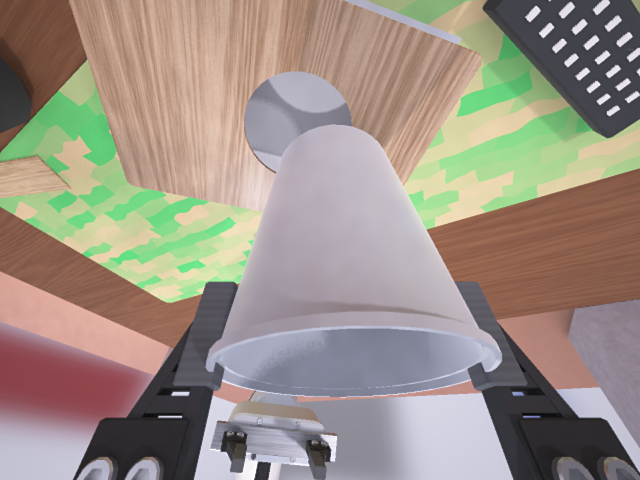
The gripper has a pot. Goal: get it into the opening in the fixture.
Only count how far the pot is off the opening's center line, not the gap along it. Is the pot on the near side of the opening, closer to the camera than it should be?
No
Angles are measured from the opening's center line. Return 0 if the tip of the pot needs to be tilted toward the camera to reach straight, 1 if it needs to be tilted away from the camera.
1
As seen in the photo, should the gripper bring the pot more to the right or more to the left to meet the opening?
It should bring it more to the left.
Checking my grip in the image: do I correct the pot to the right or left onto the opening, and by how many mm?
Left, 15.2 mm
